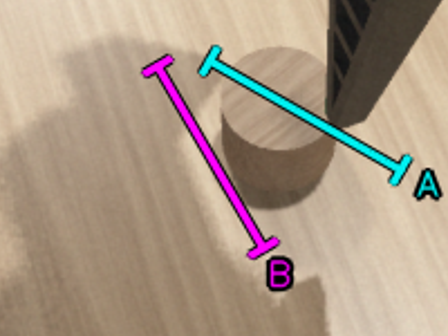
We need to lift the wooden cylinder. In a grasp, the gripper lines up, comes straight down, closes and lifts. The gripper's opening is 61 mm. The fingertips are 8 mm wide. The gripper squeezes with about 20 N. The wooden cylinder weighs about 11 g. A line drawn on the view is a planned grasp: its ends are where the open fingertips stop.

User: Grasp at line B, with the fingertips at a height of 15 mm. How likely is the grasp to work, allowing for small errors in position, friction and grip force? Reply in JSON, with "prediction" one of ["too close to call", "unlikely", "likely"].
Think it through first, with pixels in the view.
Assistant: Open fingertips: (157, 66) and (263, 248)
Way in: clear.
Between the pads: nothing. They close 3 mm to the side of it.
Answer: {"prediction": "unlikely"}
